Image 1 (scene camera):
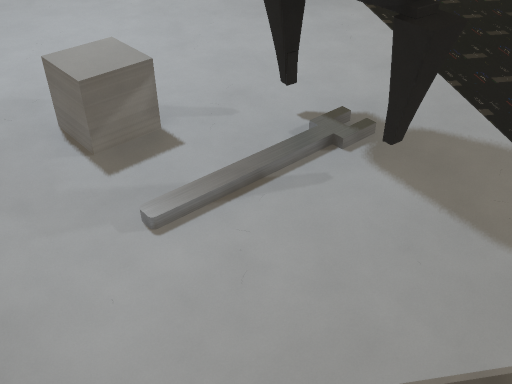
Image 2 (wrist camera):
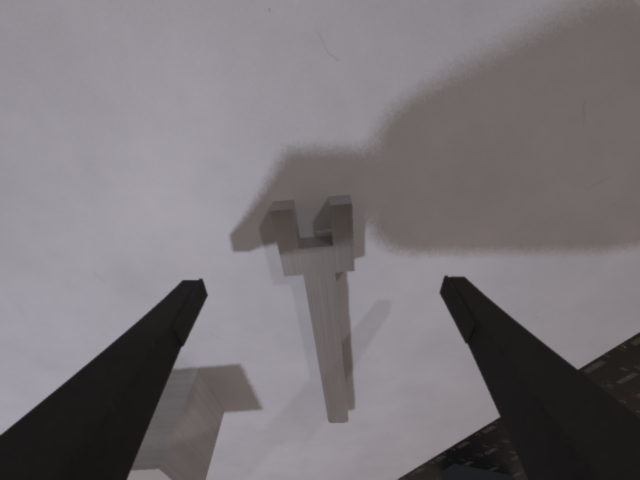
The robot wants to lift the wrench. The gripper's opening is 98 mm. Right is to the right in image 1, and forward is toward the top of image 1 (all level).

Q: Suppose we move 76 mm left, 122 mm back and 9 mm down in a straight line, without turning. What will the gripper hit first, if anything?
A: Nothing
